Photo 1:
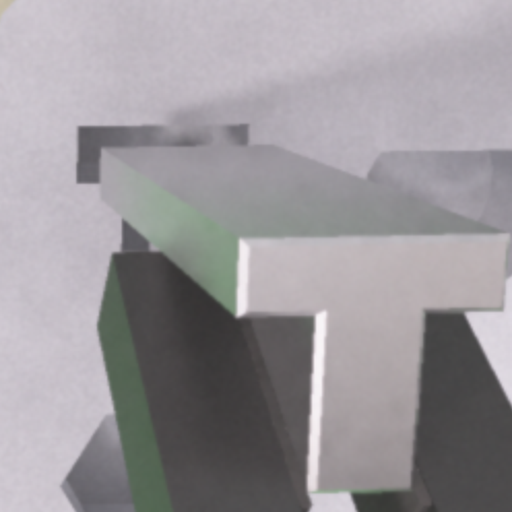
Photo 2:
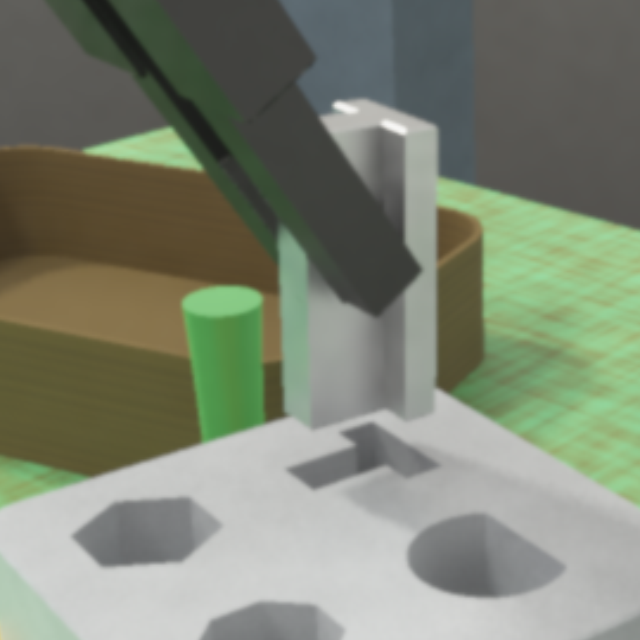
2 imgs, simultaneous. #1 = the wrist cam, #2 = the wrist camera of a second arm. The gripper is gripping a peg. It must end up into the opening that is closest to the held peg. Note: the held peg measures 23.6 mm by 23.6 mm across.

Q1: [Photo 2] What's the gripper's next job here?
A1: It's lined up and straight, so slide it straight in.
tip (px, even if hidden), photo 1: (183, 230)
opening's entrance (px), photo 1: (160, 209)
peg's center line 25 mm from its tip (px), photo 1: (245, 275)
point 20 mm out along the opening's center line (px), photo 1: (200, 244)
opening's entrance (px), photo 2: (353, 460)
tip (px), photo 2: (350, 408)
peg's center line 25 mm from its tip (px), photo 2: (348, 287)
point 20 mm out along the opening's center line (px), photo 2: (349, 368)
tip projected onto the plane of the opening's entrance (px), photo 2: (353, 461)
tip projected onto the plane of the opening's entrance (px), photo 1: (160, 210)
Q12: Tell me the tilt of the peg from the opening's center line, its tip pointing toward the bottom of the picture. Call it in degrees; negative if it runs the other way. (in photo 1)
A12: +2
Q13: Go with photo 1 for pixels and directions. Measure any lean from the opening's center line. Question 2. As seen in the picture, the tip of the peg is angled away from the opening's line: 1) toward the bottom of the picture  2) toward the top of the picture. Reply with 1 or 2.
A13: 1
